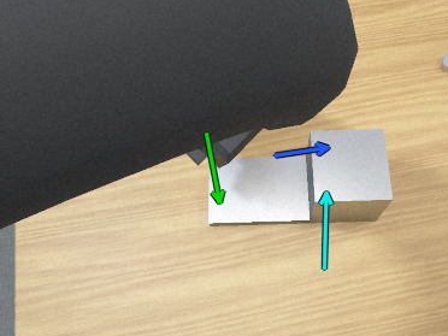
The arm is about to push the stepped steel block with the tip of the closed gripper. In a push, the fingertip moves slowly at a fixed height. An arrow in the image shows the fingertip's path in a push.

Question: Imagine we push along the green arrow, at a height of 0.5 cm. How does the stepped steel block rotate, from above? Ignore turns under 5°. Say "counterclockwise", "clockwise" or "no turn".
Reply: counterclockwise
